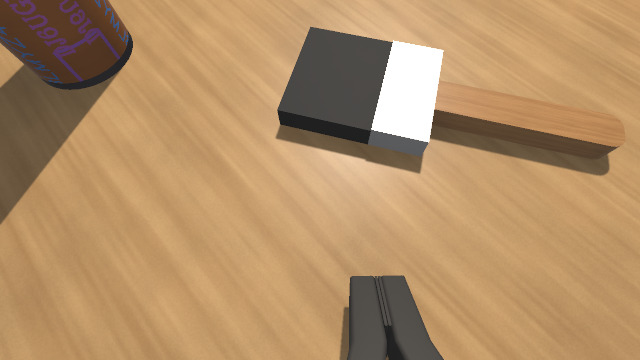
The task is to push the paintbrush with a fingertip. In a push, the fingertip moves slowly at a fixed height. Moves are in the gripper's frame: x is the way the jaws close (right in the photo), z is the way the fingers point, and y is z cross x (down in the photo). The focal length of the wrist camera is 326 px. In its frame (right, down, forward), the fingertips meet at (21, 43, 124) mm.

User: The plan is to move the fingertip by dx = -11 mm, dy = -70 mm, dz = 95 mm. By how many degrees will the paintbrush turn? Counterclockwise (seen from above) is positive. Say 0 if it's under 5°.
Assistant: -31

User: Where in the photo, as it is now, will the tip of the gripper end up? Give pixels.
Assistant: (337, 58)

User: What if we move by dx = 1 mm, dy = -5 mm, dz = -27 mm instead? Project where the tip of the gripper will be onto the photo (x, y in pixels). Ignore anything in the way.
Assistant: (394, 350)

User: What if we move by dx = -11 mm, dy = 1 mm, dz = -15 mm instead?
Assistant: (350, 326)

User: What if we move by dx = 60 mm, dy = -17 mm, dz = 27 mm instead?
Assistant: (509, 212)
